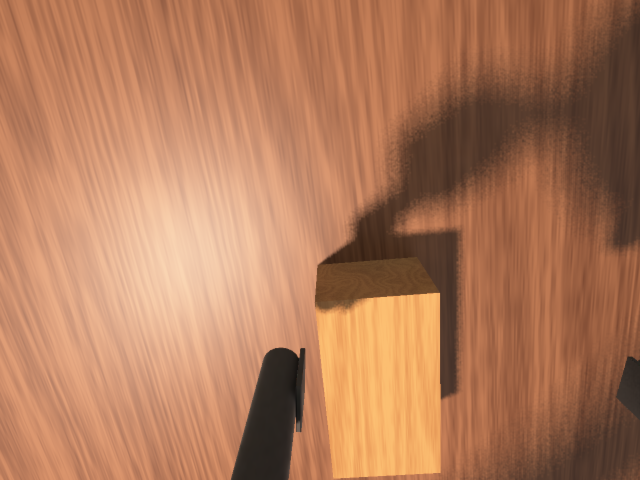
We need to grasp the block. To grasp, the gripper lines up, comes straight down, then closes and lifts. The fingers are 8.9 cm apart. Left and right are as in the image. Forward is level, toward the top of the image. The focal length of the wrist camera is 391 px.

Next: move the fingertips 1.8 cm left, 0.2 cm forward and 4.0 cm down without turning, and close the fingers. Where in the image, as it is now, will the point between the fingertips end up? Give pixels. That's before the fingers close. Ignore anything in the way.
(380, 302)

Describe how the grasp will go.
It's held firmly, and lifts cleanly.

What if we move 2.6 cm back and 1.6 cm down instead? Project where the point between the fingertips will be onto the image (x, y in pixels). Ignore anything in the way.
(438, 408)

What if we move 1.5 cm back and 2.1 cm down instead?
(437, 371)

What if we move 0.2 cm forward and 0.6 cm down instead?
(455, 353)

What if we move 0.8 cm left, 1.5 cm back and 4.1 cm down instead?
(404, 340)

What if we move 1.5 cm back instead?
(456, 416)

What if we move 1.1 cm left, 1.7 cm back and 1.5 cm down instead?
(407, 387)

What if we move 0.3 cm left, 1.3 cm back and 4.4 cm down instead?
(415, 332)
